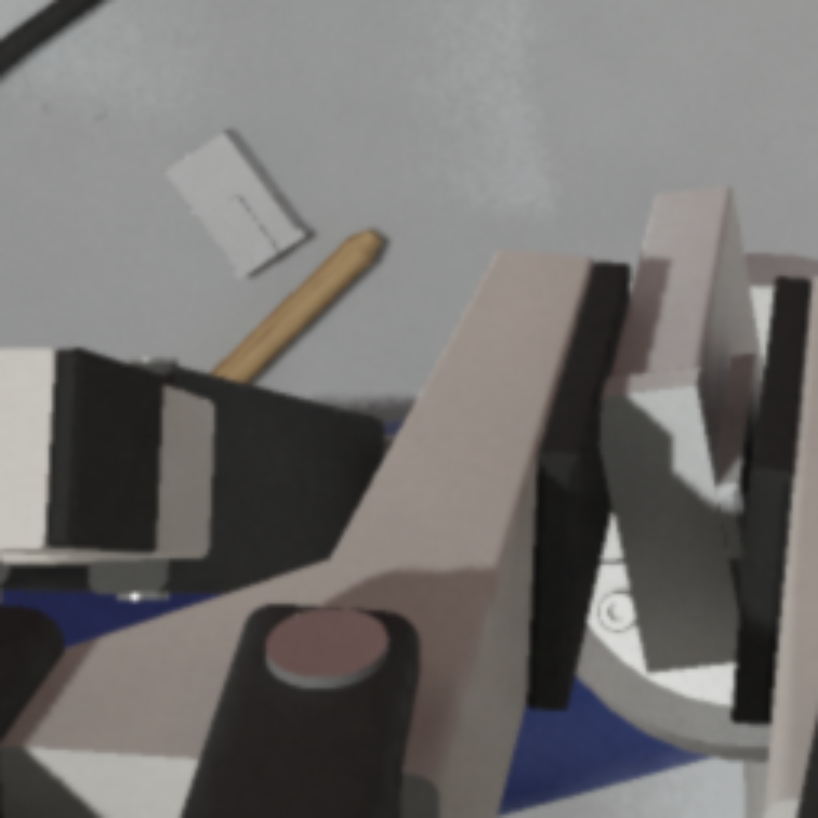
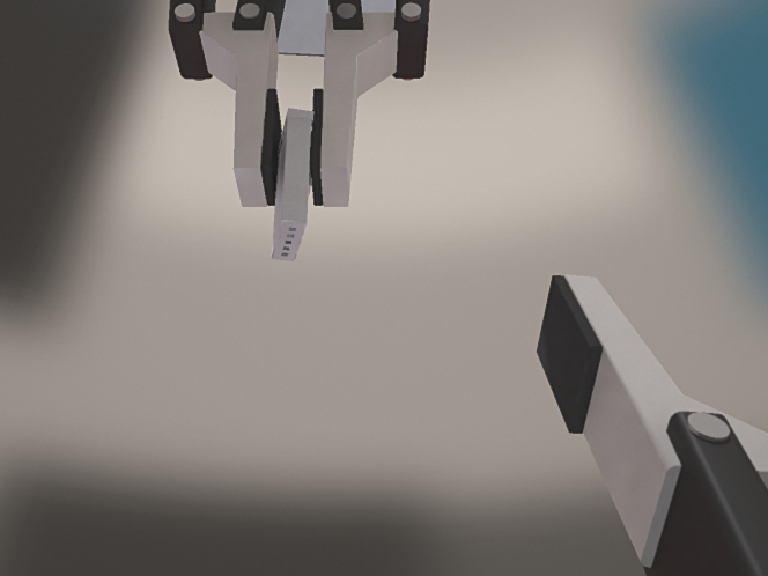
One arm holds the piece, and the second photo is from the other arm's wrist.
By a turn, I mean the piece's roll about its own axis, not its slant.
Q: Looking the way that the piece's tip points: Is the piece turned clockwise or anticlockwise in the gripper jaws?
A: anticlockwise
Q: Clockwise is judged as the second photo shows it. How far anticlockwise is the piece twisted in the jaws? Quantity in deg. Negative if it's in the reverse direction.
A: -13
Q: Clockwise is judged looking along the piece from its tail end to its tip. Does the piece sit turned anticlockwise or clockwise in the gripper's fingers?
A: anticlockwise
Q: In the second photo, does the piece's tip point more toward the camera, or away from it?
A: toward
